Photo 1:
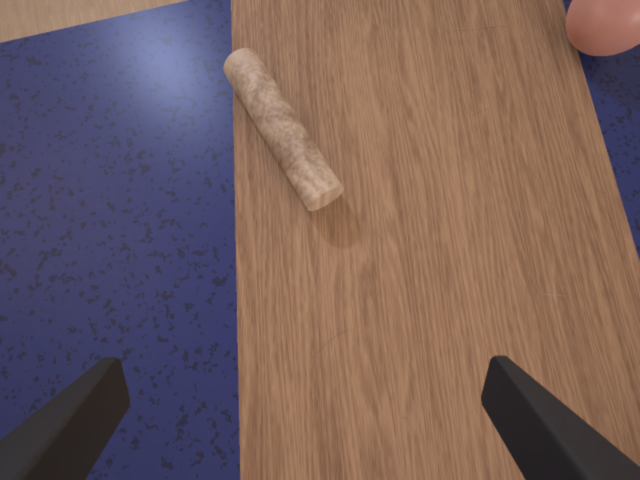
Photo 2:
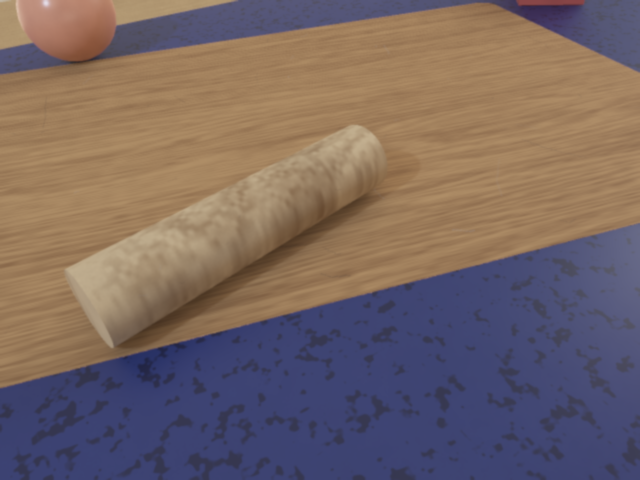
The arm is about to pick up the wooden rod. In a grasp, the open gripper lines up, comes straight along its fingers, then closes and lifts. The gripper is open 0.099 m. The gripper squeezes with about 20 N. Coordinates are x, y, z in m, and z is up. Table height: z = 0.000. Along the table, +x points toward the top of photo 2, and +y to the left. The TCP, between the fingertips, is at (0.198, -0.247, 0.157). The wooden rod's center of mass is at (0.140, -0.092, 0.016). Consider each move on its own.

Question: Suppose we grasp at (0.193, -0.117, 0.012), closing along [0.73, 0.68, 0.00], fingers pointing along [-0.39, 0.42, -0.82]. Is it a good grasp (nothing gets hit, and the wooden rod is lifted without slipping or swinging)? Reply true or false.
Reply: true

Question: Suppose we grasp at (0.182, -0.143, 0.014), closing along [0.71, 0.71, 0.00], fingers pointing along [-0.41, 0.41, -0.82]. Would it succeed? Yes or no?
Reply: Yes

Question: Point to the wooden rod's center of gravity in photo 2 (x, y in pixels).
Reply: (247, 220)

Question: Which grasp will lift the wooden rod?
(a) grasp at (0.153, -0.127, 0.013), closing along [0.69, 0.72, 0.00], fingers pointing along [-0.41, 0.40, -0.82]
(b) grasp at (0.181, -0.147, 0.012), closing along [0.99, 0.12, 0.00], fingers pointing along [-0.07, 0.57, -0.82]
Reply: (a)

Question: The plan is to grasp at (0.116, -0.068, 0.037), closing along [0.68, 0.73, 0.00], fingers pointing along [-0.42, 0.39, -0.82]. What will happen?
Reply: The fingers miss it, and close on air.

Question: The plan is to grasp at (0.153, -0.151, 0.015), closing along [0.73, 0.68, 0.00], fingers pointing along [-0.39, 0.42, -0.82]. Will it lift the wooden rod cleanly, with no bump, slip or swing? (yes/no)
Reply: yes

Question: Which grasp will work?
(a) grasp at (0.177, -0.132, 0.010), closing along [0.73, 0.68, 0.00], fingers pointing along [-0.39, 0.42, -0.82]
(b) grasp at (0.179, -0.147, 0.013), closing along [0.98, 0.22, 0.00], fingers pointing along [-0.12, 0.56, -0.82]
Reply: (a)

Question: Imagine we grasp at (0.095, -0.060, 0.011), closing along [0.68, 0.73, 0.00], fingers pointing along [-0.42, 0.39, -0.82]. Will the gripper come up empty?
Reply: No.
